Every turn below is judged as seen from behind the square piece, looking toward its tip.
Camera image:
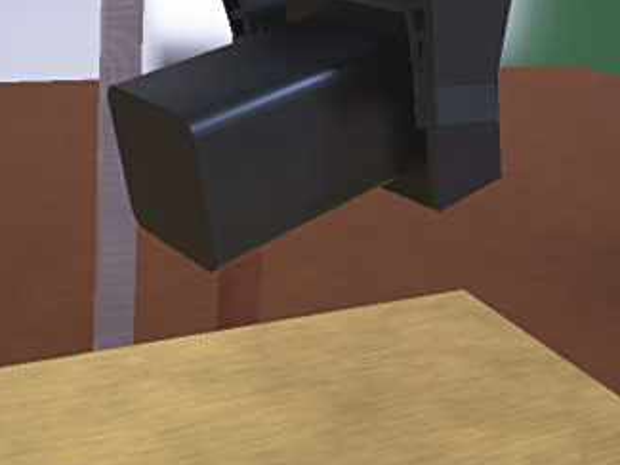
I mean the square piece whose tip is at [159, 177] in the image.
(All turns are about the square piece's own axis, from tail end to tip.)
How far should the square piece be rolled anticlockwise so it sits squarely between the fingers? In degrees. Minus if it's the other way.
-17
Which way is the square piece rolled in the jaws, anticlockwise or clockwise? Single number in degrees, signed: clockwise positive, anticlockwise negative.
-17
